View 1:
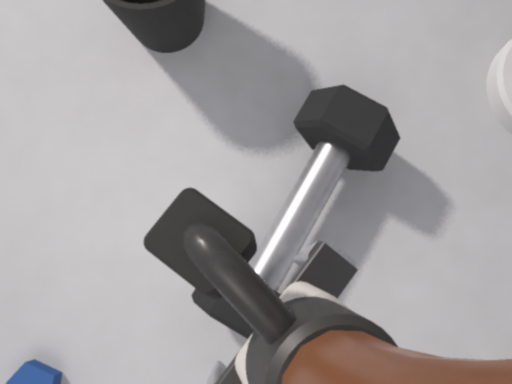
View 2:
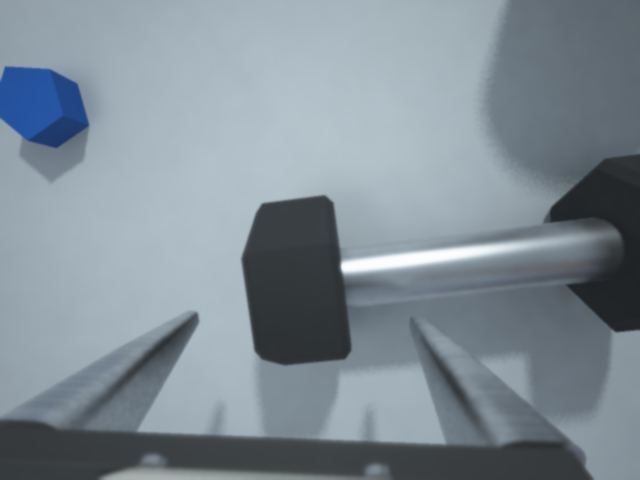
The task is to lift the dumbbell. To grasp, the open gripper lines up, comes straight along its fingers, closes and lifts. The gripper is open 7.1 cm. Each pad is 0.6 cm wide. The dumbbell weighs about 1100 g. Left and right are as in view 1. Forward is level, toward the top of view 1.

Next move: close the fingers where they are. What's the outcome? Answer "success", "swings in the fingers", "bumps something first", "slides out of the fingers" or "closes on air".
slides out of the fingers
